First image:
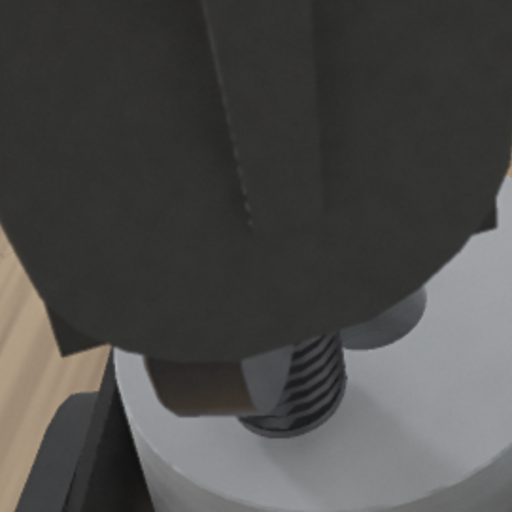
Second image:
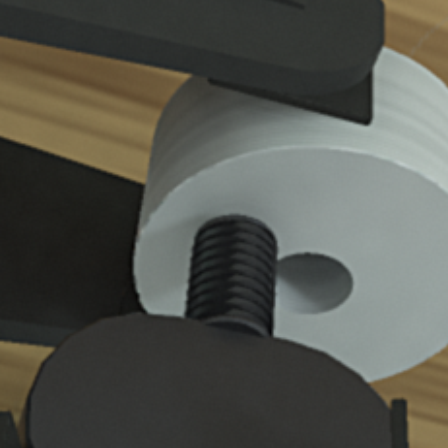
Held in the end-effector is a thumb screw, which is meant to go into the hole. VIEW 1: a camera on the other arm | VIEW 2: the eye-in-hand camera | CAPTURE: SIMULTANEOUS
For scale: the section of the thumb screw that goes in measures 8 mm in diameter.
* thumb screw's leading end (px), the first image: (288, 390)
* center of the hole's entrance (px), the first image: (366, 301)
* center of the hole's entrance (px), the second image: (308, 284)
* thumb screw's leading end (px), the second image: (235, 242)
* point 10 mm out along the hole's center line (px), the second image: (305, 368)
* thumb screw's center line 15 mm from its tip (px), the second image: (224, 374)
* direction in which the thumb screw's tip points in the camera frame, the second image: [-0.03, -0.60, 0.80]
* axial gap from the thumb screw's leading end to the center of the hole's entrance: 1.1 mm
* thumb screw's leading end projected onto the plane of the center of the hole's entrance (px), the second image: (236, 233)
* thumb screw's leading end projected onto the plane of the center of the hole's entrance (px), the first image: (290, 400)
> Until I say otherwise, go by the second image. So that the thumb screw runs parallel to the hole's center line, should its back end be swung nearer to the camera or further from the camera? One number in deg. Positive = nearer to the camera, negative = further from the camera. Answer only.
0
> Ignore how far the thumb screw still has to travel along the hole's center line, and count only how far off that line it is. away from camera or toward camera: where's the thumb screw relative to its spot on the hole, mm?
toward camera, 6.4 mm
